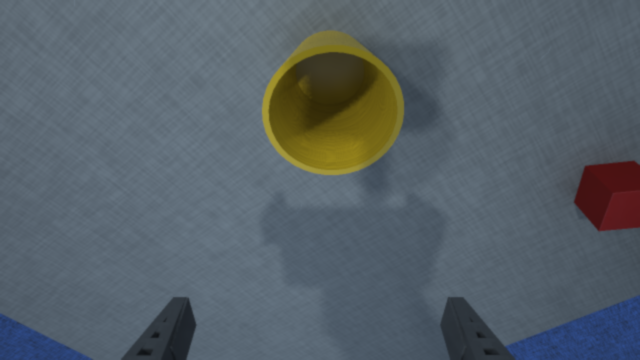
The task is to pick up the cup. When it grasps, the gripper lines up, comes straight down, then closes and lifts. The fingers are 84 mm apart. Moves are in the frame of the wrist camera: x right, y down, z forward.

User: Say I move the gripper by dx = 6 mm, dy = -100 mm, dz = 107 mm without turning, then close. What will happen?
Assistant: It's held firmly, and lifts cleanly.

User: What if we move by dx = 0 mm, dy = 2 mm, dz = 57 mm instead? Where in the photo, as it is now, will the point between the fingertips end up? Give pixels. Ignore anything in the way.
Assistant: [318, 276]

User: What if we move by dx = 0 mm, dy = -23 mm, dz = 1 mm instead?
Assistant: [318, 243]

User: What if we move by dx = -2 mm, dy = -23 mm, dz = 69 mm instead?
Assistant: [314, 220]
